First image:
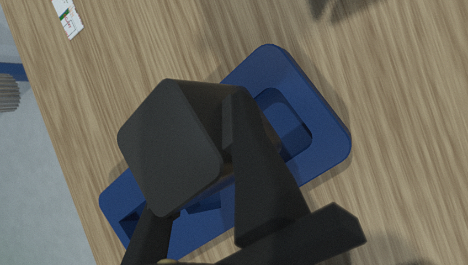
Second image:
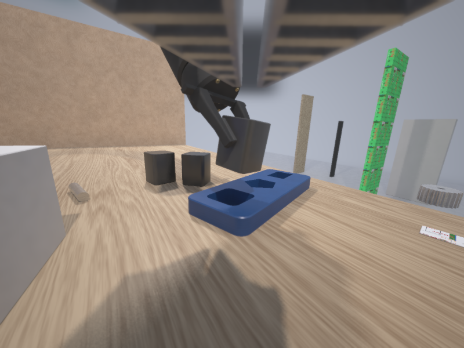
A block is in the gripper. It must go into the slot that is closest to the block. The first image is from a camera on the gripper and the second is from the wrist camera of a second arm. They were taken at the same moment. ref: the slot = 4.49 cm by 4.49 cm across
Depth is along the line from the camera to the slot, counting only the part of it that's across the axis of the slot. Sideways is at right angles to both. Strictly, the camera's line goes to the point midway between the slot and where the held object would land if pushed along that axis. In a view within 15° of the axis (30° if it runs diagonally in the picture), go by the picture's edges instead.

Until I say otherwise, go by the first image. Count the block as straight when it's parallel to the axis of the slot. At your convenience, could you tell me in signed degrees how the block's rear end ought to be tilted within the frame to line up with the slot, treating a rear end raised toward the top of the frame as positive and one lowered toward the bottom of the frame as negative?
-6°

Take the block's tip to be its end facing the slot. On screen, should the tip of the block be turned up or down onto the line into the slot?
up

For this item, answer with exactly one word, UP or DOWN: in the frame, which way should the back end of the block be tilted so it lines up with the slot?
DOWN

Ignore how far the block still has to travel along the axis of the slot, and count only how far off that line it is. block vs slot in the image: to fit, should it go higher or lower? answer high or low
low

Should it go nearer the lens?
Yes

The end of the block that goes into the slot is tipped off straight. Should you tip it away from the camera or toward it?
away

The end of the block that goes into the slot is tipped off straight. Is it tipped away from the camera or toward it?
toward
